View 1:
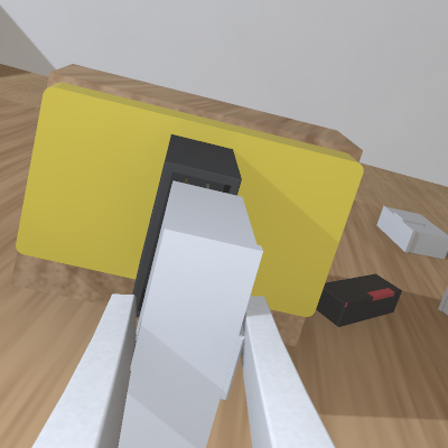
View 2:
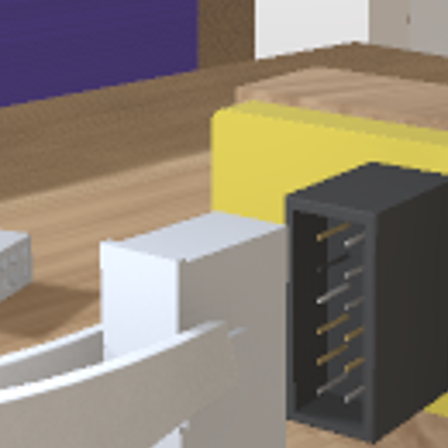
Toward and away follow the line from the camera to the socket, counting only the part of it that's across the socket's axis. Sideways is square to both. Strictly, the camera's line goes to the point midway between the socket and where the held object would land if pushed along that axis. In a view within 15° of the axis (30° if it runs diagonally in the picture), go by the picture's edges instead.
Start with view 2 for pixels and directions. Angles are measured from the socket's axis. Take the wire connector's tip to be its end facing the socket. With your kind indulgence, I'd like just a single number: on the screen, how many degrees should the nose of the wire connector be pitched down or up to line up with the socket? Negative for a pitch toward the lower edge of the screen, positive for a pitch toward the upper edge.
+2°
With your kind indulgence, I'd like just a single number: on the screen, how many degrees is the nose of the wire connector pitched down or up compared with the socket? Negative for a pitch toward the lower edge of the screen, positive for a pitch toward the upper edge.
-2°
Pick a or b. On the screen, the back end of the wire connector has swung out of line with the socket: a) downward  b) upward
b
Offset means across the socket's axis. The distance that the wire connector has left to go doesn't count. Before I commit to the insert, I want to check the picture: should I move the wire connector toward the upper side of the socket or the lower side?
Move it toward the lower side in the picture.
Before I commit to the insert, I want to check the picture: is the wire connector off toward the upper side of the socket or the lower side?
It's off toward the upper side in the picture.
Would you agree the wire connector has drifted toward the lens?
Yes
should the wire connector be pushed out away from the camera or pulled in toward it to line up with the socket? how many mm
pushed out away from the camera, 2.9 mm
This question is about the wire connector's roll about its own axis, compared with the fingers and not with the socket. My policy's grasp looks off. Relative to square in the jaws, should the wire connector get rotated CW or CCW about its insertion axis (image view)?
CCW
